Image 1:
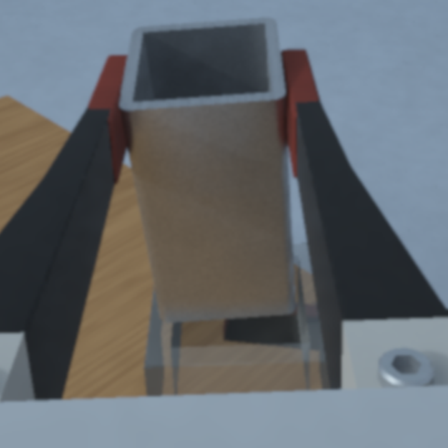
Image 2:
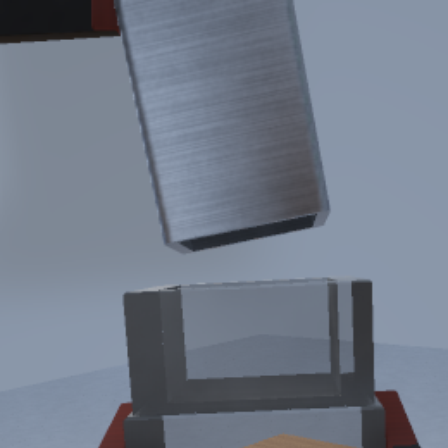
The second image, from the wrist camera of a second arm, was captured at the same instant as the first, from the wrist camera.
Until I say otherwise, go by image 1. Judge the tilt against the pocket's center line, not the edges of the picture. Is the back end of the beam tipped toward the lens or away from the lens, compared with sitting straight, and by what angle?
Toward the lens, 8°
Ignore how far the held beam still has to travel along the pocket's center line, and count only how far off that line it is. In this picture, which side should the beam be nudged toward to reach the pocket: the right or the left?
It should be nudged toward the right.
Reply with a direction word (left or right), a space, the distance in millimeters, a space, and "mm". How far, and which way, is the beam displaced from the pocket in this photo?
left 3 mm
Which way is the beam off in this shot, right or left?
It's off to the left.
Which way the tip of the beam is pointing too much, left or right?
It points too much to the right.
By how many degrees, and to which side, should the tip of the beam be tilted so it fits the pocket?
3° to the left
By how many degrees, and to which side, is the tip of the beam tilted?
3° to the right
